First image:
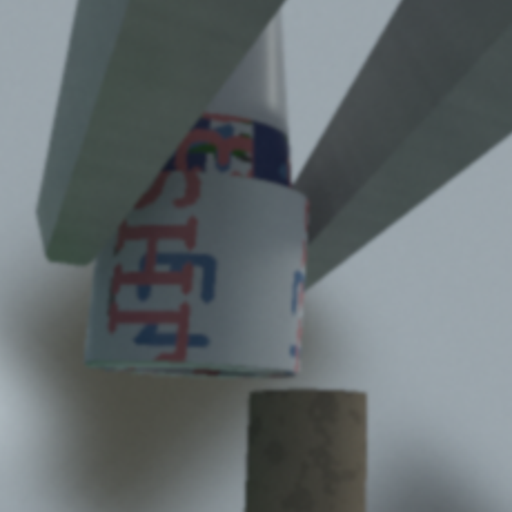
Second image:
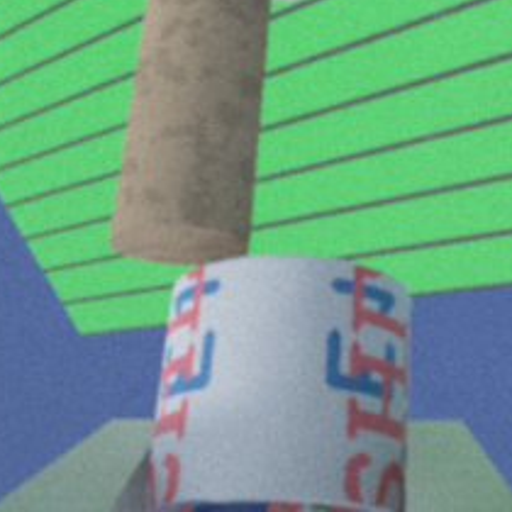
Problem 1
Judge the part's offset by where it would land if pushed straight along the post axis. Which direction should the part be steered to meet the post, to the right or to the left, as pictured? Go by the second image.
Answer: It should be steered to the left.

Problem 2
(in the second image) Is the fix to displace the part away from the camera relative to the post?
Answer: No

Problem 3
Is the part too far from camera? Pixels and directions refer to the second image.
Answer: Yes

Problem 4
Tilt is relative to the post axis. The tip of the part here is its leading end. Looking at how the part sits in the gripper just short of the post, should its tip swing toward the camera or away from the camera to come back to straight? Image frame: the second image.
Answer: Its tip should swing 3° toward the camera.

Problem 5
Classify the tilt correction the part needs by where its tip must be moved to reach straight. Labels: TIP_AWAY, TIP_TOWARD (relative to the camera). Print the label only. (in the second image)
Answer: TIP_TOWARD
